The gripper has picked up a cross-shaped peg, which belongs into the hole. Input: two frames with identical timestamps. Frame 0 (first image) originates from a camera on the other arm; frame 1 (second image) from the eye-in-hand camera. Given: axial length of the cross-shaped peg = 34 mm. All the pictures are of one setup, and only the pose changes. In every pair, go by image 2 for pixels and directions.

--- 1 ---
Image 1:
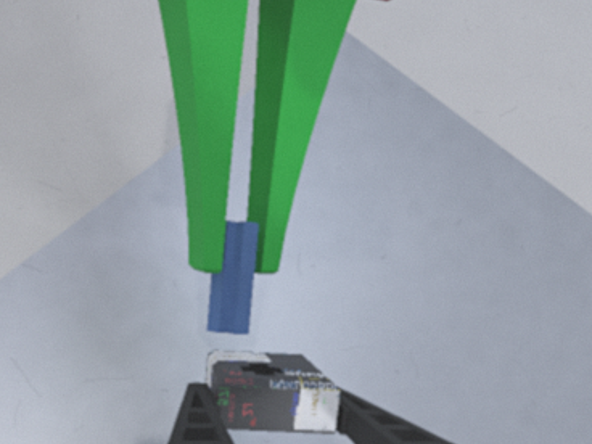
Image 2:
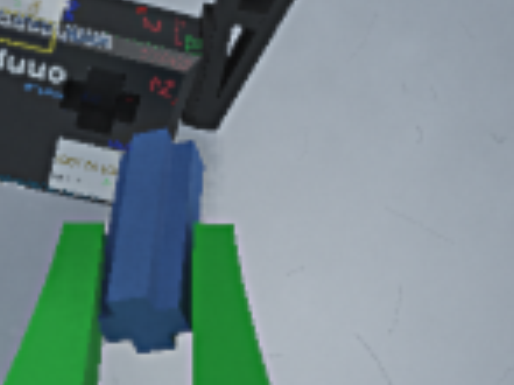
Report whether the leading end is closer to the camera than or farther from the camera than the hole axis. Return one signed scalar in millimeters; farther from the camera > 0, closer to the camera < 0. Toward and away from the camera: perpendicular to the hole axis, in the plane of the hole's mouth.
2.3

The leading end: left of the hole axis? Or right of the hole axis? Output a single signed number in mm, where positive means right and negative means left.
11.4

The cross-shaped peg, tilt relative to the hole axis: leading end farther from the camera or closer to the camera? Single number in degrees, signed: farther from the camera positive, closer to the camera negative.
-7

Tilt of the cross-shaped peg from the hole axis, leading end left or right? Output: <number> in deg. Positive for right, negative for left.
2

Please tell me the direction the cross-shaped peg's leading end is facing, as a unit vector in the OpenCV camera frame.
[0.05, -0.70, 0.71]

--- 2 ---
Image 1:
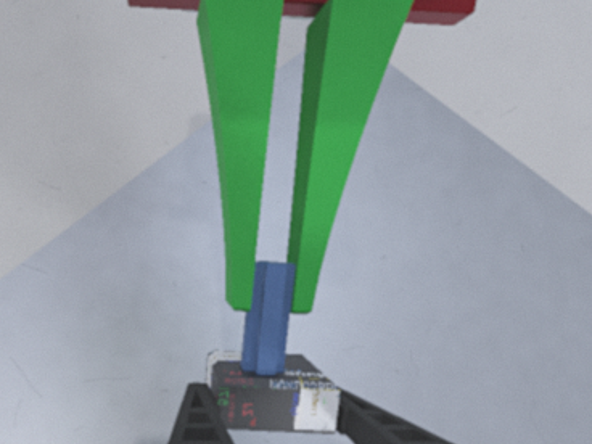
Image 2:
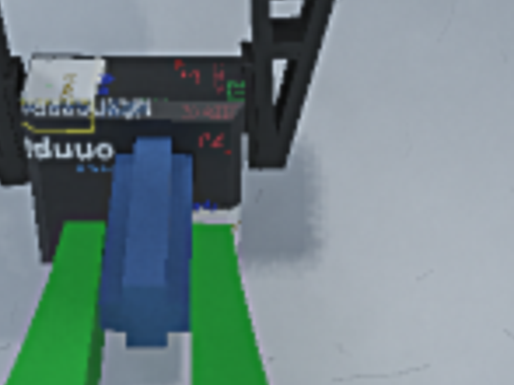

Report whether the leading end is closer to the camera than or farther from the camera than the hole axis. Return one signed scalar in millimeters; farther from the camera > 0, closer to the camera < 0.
0.0

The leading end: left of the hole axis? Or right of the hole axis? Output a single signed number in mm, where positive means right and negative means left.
0.0

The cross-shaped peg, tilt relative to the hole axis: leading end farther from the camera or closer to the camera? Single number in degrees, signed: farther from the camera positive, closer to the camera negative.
0

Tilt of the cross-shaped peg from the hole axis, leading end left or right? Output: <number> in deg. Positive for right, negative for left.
0

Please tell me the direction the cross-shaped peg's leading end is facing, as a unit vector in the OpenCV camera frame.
[0.00, -0.62, 0.79]

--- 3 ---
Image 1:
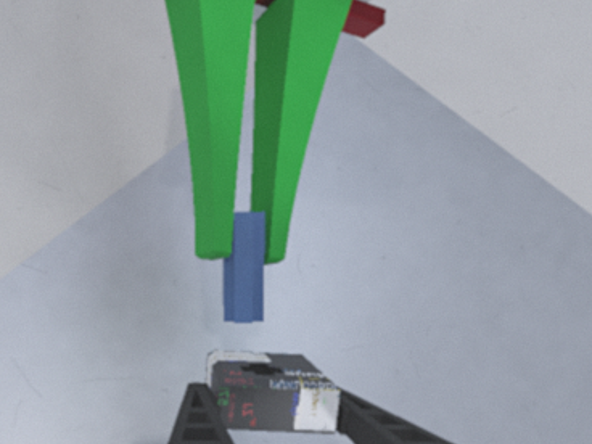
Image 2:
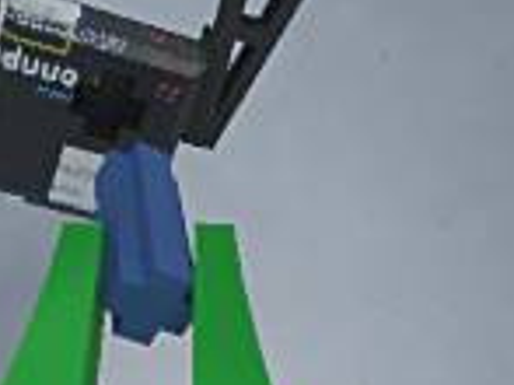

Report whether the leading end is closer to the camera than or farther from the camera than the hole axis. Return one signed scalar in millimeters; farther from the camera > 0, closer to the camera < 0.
6.6

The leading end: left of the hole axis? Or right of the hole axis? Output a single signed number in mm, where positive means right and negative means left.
4.4

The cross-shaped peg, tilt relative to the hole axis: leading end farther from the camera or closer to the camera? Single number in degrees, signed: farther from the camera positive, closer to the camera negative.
-6

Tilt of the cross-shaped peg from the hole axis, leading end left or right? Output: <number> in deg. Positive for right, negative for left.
-2

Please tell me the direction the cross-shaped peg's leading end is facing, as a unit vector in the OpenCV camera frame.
[-0.13, -0.54, 0.83]

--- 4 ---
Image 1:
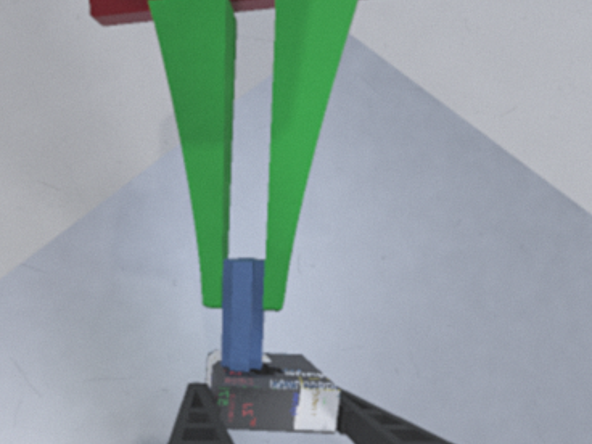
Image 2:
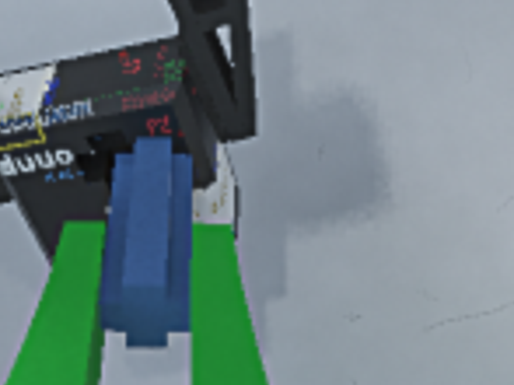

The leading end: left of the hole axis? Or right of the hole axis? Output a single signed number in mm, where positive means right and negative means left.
6.4

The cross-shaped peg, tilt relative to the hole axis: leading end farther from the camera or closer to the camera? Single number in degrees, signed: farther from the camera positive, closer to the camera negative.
3

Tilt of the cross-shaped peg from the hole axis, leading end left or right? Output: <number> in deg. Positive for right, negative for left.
-2

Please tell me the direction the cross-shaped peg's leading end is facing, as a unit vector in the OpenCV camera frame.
[0.00, -0.62, 0.79]
